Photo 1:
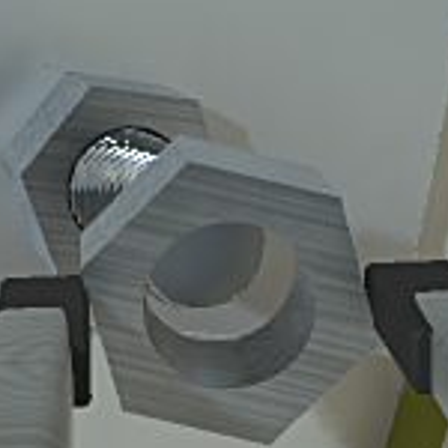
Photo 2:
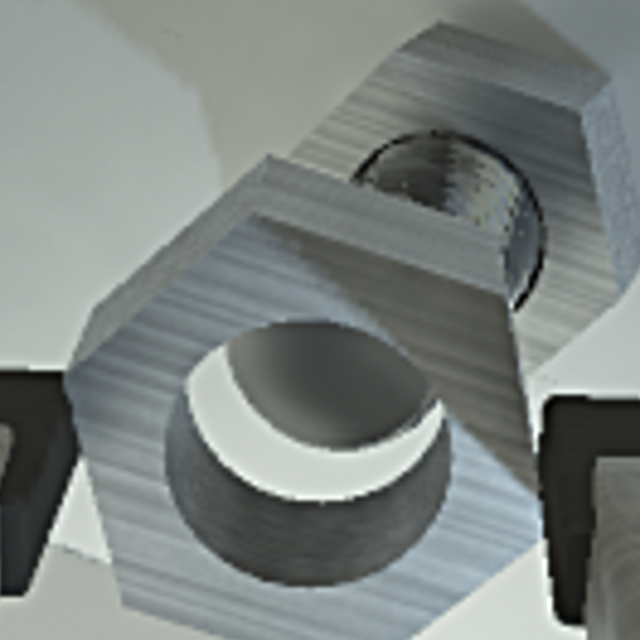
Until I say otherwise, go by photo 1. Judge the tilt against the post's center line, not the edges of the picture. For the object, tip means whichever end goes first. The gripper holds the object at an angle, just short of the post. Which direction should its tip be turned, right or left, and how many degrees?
Left, 15 degrees

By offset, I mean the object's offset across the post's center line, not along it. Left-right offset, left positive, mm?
2 mm
